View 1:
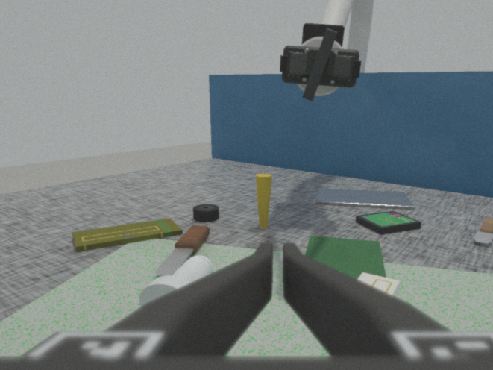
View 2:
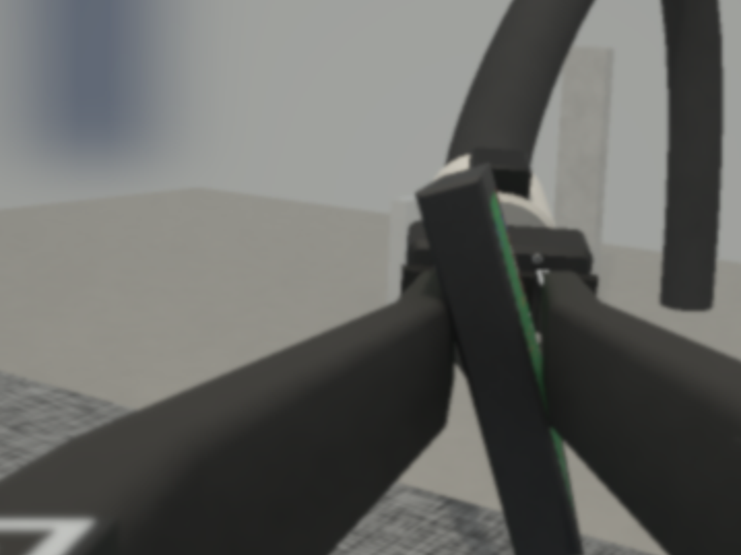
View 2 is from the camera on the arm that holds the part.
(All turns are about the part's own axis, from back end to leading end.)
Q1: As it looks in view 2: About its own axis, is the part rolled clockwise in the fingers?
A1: No
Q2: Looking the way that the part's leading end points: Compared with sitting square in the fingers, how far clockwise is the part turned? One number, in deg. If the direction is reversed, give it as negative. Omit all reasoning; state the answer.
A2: -15
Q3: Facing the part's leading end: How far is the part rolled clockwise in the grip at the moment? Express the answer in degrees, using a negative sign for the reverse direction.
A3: 15
